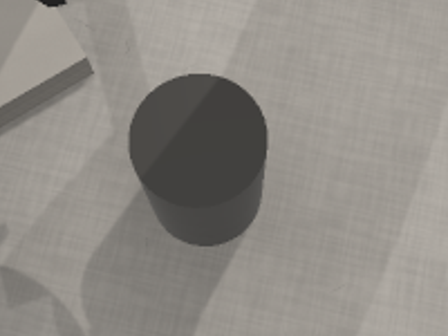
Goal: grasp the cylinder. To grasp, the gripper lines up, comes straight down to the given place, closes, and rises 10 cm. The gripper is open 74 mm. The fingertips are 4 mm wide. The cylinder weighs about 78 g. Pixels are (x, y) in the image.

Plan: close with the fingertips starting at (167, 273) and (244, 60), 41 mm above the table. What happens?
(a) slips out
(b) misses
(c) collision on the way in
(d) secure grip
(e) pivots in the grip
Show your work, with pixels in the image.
Way in: clear.
The fingers overlap it by 25 mm from their tips.
Width at the pads: 40 mm
Once gripped, the pads press on it head-on.
Weight: about 78 g
Center of mass: (202, 167), 2 mm horizontally from the middle of where it's gripped
The pads can hold that.
Answer: d
